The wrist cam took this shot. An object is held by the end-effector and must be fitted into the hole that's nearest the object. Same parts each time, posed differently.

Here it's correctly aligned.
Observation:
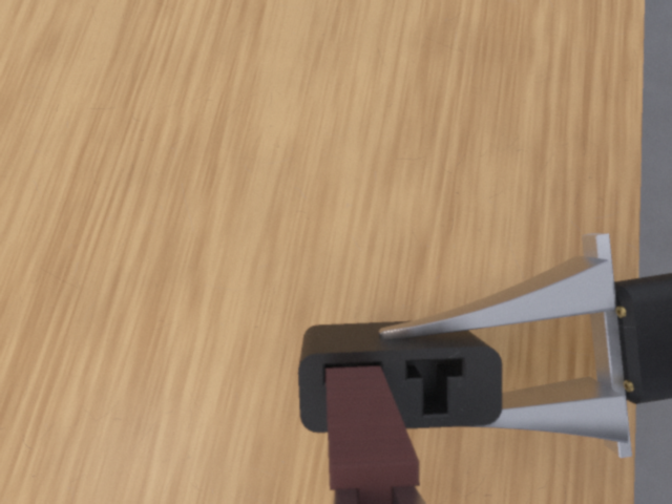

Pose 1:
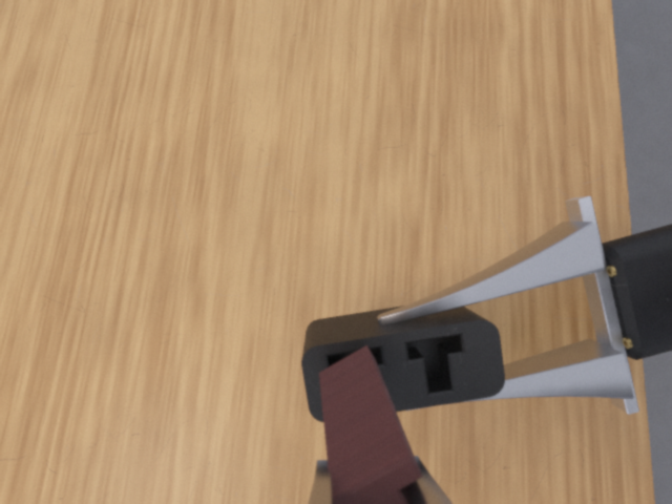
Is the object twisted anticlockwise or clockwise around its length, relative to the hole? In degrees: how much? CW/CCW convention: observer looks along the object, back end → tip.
Anticlockwise, 21 degrees
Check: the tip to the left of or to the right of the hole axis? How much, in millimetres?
Left, 0.9 mm
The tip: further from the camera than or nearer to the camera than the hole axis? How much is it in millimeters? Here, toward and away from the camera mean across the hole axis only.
Nearer, 1.8 mm
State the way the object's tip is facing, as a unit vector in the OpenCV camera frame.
[-0.06, -0.18, 0.98]
